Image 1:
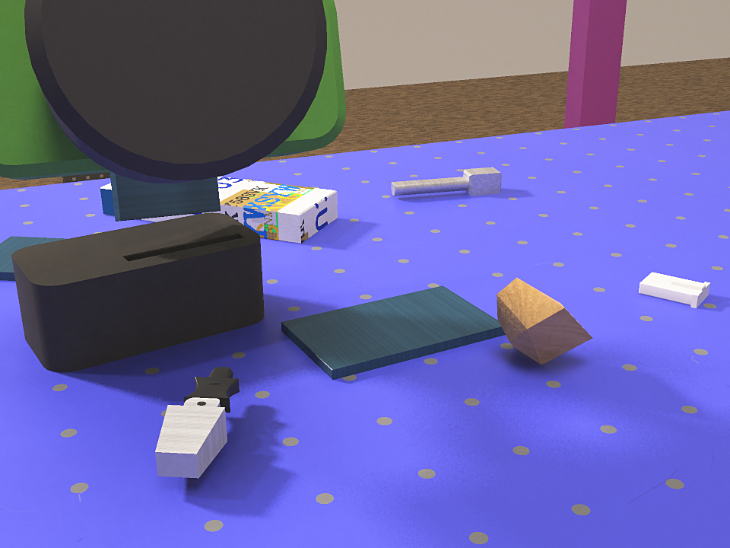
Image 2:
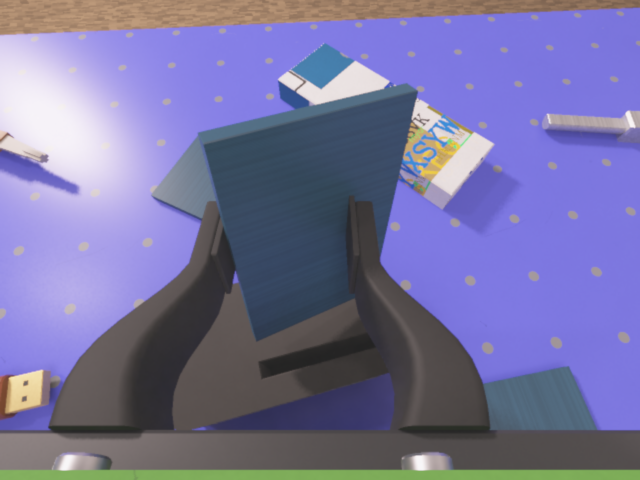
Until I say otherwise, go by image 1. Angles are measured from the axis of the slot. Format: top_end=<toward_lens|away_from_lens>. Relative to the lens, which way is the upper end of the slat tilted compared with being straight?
top_end=away_from_lens

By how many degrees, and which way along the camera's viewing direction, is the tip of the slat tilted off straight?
17° toward the camera

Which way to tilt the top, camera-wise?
Toward the camera.

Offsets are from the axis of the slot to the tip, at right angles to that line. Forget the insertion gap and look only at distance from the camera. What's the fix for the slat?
Move it toward the camera.

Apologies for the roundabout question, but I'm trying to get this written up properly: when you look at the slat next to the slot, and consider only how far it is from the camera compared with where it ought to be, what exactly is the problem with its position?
It's too far from the camera

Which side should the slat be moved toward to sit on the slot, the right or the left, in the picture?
right

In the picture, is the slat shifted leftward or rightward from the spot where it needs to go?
It's shifted leftward.
